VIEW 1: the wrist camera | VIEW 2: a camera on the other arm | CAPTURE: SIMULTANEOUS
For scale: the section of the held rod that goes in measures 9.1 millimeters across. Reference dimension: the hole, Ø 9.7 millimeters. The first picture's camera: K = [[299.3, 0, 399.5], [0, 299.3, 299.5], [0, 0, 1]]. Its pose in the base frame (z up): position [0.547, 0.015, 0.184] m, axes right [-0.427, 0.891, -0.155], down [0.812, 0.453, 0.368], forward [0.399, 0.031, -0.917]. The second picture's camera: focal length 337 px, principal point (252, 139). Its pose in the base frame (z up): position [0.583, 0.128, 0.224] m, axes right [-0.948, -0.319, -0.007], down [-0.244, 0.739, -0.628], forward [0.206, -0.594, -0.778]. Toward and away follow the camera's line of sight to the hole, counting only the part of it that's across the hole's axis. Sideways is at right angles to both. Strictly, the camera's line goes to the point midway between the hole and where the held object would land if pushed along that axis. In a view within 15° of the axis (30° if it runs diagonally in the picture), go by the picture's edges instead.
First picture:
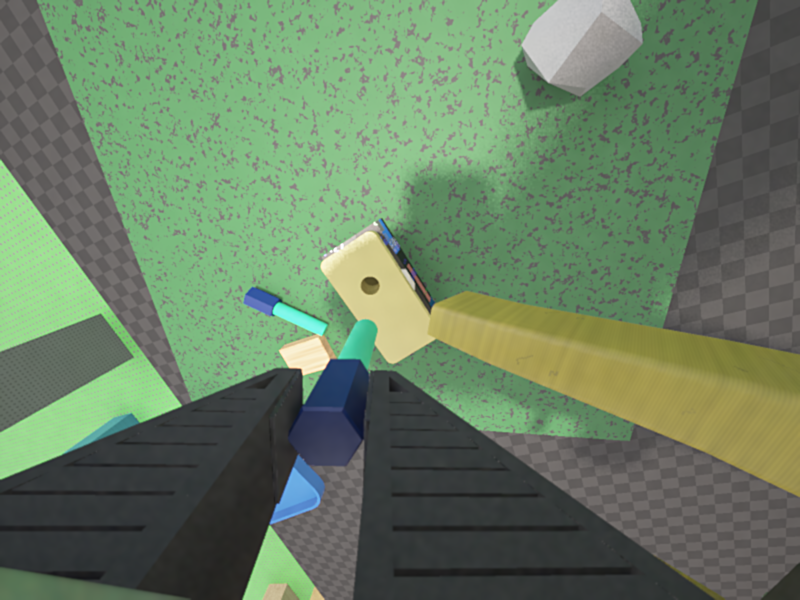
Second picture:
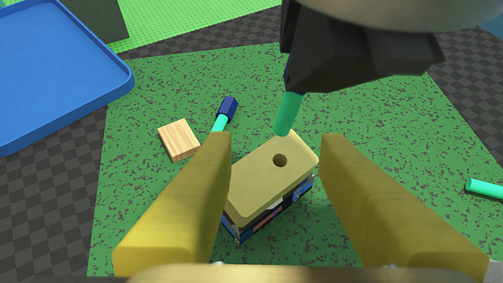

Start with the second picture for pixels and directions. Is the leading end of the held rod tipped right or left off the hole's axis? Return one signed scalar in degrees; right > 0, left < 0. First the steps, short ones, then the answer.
Leading end at (281, 129)
20 mm back along its center line: (289, 106)
If it were straight, that would be at (290, 109)
The difference has a component of 1.4 px left
At about 2.07 px/mm, that's 1.4 / 2.07 = 0.7 mm
Its back end leans asin(0.7 / 20) = 2° that way, so its leading end points right
So: +2
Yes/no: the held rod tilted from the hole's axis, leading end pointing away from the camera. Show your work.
If it were straight, the held rod would be seen about 33° from end-on
It's seen about 36° from end-on
Its back end leans 36 - 33 = 3° away from the camera, so its leading end points toward the camera
So: No
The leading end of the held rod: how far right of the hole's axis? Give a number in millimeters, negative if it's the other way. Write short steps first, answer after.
Leading end at (281, 129), hole at (279, 160)
Gap along the axis ≈ 40.9 mm
Pushed straight in, it lands at (267, 161)
Its miss has a component of 10.9 px left
Scale that way ≈ 1.56 px/mm
Offset = 10.9 / 1.56 = 7.0 mm
So: -7.0
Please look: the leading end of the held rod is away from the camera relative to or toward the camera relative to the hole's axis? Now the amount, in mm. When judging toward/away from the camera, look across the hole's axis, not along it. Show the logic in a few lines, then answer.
The second picture: leading end at (281, 129), hole at (279, 160)
The first picture: leading end at (365, 330), hole at (370, 285)
Let g be the gap along the axis, d the offset away from the second picture's camera, and s the offset to the right in the second picture
s ≈ -7.0 mm
In the second picture it looks 14.9 mm out along the axis: 0.47 g + 0.88 d + 0.03 s = 14.9
In the first picture it looks 2.7 mm across the axis (right is positive): -0.96 d + 0.26 s = 2.7
Solving: g = 41.0 mm, d = -4.7 mm
So: 4.7 mm toward
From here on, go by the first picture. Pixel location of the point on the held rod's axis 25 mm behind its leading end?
(354, 360)
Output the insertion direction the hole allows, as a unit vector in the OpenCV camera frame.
[-0.04, -0.25, 0.97]
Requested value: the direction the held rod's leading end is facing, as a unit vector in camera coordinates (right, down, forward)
[0.02, -0.25, 0.97]
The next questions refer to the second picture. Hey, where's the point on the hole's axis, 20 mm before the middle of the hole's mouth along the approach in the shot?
(287, 146)
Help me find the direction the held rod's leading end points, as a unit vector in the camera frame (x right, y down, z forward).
[-0.13, 0.53, 0.84]
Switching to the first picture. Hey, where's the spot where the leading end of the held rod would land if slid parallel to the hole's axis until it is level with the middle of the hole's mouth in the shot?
(371, 301)
